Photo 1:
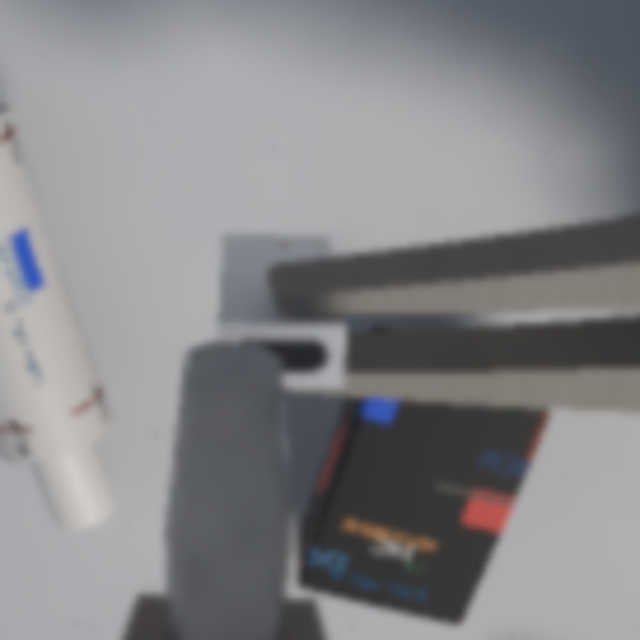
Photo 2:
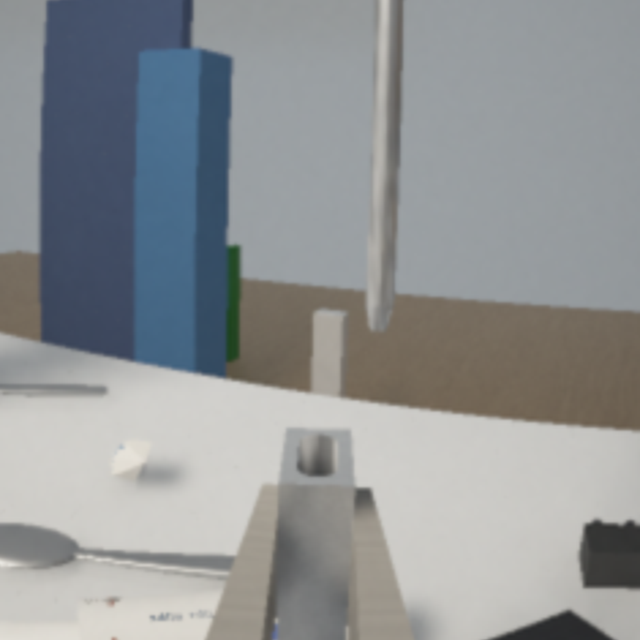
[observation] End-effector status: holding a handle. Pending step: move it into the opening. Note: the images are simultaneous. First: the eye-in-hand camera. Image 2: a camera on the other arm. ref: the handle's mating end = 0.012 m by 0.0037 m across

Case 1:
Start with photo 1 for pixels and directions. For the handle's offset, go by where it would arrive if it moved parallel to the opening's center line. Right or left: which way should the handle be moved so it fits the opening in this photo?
right
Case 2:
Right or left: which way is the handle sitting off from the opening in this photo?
left
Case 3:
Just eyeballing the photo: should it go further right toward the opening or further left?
It should go further right.
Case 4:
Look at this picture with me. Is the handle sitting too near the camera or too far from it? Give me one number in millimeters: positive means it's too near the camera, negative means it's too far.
+8.0 mm
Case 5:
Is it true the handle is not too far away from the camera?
Yes
